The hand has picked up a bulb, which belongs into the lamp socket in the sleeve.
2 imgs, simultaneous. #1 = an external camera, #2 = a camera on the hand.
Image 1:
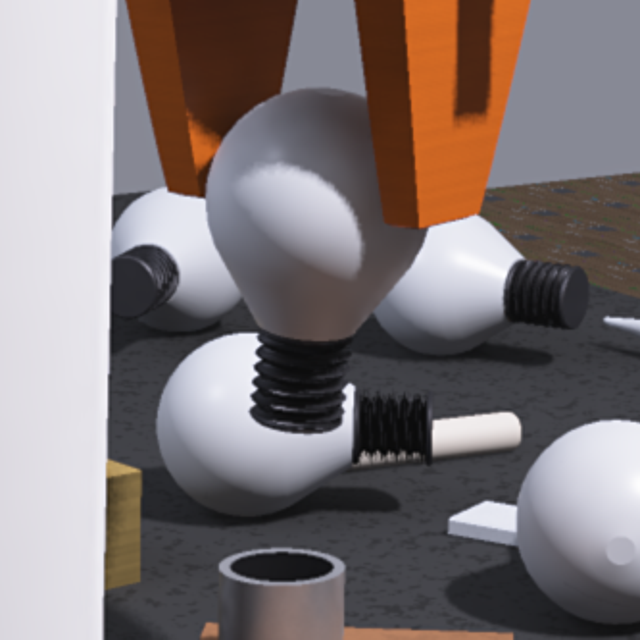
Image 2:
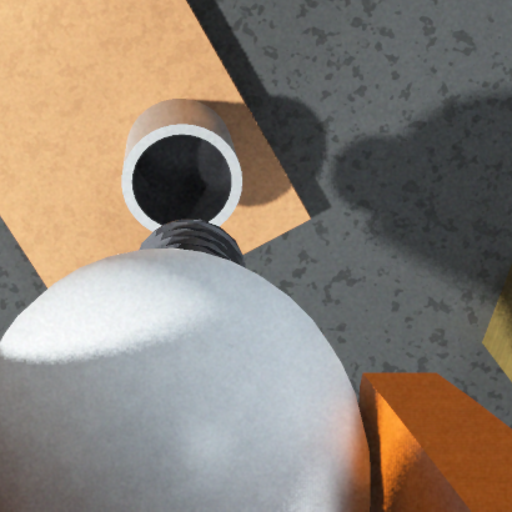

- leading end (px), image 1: [296, 419]
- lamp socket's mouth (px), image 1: [282, 566]
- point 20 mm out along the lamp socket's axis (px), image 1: [283, 454]
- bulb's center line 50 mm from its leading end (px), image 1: [325, 140]
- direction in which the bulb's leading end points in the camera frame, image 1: [-0.12, 0.97, 0.20]
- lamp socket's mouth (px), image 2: [181, 182]
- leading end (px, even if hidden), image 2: [191, 269]
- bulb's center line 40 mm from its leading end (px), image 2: [163, 457]
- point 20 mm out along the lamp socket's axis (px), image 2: [185, 227]
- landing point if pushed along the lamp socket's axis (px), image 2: [185, 205]
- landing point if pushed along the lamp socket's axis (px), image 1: [293, 560]
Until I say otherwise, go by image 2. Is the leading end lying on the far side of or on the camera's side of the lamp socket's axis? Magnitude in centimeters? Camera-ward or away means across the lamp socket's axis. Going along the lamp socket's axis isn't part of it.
far side, 0.44 cm
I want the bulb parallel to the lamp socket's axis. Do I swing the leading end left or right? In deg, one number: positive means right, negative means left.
-6.1
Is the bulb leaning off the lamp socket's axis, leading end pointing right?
yes
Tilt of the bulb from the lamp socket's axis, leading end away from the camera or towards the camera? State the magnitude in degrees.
away, 0.8 degrees
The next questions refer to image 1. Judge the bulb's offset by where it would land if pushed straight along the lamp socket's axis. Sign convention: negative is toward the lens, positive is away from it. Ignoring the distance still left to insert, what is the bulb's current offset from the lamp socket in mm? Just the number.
4.0
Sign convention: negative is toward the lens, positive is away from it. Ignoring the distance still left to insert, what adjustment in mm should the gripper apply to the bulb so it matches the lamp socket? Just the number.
-4.0
